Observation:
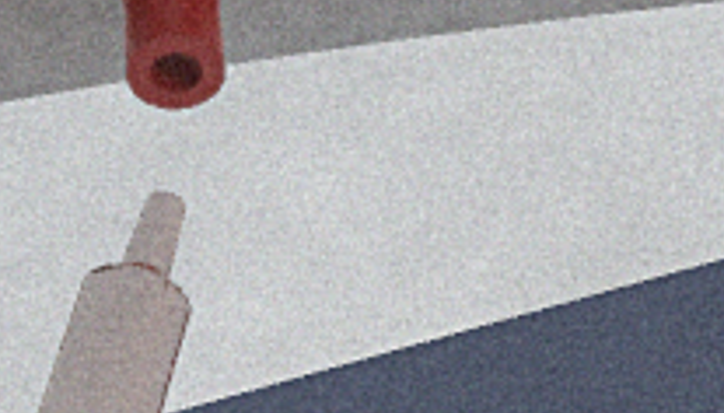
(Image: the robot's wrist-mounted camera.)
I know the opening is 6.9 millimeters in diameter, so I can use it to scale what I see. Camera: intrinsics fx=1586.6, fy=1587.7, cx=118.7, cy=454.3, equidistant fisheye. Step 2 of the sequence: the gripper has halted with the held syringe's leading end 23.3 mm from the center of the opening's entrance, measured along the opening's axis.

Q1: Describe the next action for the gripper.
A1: Swing the held syringe's tail end 16° to the right and 4° toward the viewer, pivoting on its tip. Shift the held syringe 2 mm to the right. Then slide it straight in.
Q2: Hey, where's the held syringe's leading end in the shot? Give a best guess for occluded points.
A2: (166, 203)
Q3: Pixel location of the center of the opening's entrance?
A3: (176, 73)
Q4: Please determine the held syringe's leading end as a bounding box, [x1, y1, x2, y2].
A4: [147, 190, 185, 216]
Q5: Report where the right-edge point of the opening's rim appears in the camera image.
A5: (202, 71)
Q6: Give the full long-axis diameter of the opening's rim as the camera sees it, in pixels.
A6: 54
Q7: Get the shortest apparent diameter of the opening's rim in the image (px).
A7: 40
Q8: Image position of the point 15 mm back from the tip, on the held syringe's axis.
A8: (134, 304)
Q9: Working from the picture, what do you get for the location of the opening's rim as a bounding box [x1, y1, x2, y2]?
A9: [149, 53, 202, 92]
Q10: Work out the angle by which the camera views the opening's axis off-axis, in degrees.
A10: 41
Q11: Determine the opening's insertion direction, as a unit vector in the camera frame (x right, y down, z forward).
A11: [-0.02, -0.82, 0.57]
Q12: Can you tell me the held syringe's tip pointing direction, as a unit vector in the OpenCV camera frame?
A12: [0.26, -0.84, 0.48]
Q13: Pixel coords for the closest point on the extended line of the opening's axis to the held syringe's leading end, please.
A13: (184, 203)
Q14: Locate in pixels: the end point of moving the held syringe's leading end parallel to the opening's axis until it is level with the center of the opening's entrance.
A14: (159, 73)
